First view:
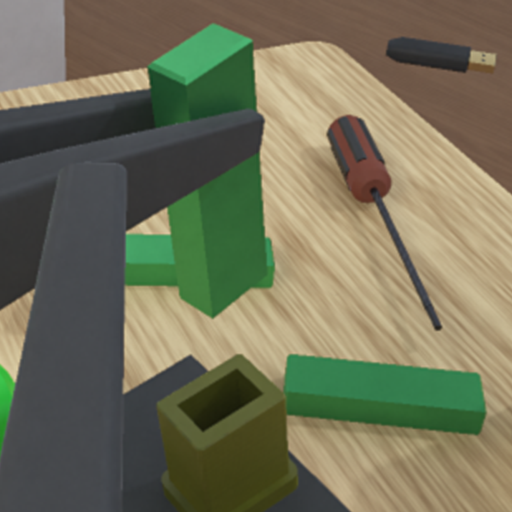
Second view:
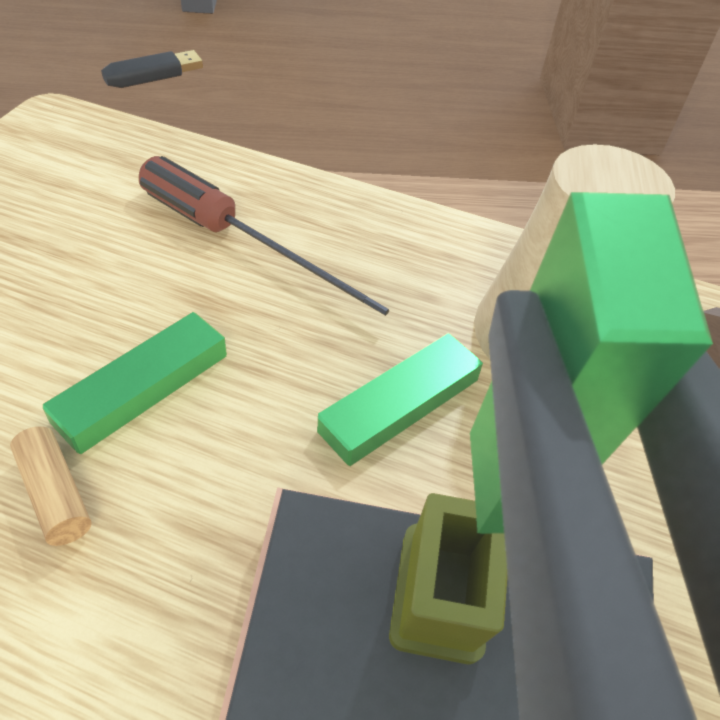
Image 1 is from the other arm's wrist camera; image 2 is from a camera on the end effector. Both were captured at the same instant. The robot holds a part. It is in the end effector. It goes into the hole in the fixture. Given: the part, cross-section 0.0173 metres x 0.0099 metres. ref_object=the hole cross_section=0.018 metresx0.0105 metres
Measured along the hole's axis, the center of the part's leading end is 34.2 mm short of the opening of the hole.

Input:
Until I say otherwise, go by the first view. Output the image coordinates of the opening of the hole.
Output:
[220, 399]
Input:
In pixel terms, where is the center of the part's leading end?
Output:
[224, 289]
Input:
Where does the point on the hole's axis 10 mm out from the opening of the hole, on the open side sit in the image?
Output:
[217, 371]
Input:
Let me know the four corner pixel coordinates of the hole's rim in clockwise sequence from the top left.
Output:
[176, 405], [237, 368], [264, 393], [202, 432]
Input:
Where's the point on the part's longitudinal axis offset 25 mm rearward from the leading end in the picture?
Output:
[215, 200]
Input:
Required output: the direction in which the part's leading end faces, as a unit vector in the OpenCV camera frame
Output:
[0.12, 0.72, 0.69]
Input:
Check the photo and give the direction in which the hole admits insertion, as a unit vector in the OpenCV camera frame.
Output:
[0.12, 0.72, 0.69]
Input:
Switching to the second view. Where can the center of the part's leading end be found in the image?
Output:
[502, 483]
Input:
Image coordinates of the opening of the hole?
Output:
[463, 558]
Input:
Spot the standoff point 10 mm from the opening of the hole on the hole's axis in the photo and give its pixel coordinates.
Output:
[472, 545]
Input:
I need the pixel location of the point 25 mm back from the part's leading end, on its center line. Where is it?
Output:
[541, 419]
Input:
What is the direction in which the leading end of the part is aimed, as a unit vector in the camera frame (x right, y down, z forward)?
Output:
[-0.04, 0.50, 0.87]
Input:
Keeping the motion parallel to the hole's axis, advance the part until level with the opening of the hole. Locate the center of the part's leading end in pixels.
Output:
[467, 540]
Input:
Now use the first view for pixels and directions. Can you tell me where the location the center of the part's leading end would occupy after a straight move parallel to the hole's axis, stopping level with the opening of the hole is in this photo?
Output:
[234, 391]
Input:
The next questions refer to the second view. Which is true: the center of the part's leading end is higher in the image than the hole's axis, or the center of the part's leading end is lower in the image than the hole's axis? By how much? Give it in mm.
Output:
4 mm higher
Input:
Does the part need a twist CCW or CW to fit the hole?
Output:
It needs a 10° twist CW.
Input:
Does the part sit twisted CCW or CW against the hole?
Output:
It sits twisted 10° CCW.
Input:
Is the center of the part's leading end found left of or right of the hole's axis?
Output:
Right
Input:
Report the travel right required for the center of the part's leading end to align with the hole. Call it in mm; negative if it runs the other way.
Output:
-1
